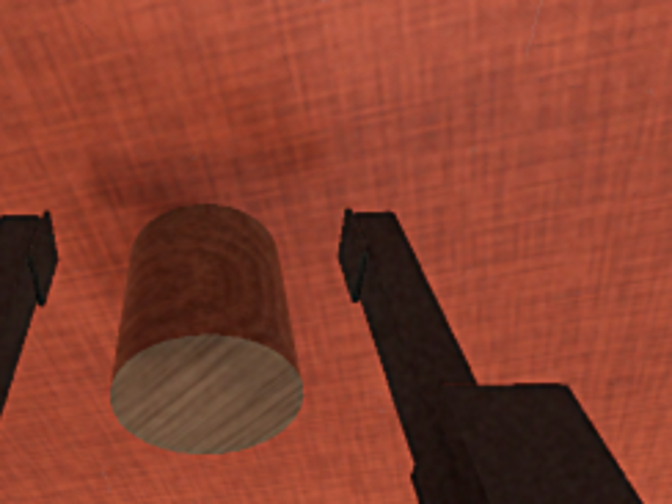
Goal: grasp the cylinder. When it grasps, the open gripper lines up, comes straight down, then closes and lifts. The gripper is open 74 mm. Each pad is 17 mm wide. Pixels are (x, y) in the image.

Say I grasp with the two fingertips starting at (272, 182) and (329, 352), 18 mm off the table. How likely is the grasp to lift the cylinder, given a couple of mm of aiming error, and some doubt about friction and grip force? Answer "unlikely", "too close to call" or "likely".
unlikely
